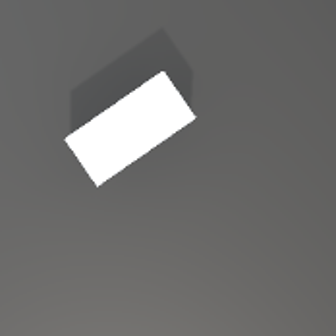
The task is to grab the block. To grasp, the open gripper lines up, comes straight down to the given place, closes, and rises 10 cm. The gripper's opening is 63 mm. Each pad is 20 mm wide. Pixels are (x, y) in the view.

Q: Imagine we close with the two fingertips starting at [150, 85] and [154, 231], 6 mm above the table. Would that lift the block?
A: No.
